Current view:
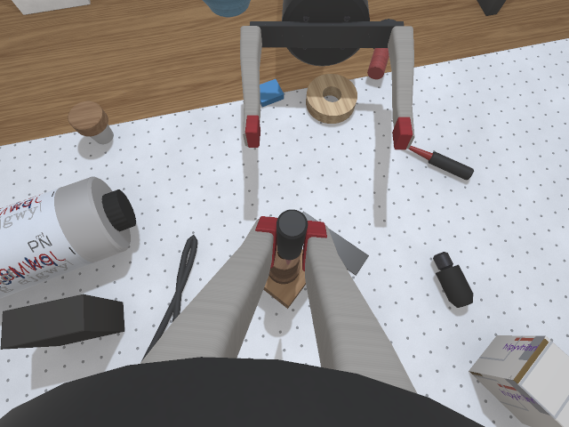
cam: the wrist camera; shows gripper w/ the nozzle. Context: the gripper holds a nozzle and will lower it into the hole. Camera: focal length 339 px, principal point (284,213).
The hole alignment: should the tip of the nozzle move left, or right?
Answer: Left

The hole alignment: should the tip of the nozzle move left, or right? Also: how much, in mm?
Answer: Left, 2.4 mm

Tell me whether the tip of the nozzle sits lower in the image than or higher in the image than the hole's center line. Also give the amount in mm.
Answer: Lower, 8.5 mm

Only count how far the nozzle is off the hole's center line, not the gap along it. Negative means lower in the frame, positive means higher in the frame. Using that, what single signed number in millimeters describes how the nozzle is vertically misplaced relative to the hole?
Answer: -8.5 mm
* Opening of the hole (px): (283,252)
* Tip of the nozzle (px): (288,263)
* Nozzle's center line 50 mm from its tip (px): (290,242)
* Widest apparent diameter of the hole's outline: 13 px
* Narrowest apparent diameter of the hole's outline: 13 px
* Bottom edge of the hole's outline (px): (283,259)
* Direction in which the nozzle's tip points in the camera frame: [-0.01, 0.34, 0.94]

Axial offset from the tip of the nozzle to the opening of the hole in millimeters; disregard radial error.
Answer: Hard to tell from nearly end-on: about 0 to 20 mm. A look from the side would settle it.
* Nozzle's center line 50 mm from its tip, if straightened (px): (289,242)
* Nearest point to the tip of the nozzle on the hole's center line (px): (284,249)
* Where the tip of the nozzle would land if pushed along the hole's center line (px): (287,266)
